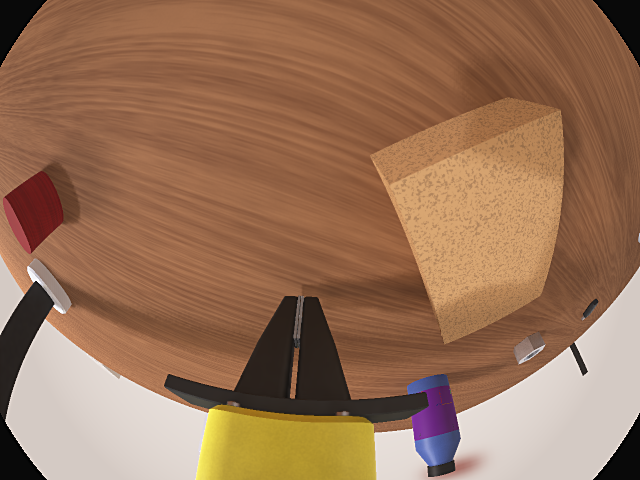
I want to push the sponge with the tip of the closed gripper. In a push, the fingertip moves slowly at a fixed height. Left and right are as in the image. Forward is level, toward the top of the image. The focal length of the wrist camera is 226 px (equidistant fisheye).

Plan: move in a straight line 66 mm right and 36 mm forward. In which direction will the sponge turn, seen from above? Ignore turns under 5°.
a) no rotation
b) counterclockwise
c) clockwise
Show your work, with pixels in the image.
The push goes from (301, 301) to (454, 243).
In the image, it goes mostly right.
The center of mass is at (486, 241). Projected to the push's height, it's at (479, 232).
The push's line passes through the center of mass.
Pushing right, through the center of mass, slides it with almost no turn.
Answer: a

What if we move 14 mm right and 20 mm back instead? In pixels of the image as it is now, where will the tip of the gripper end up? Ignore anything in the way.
(329, 324)

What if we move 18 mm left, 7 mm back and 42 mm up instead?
(251, 384)
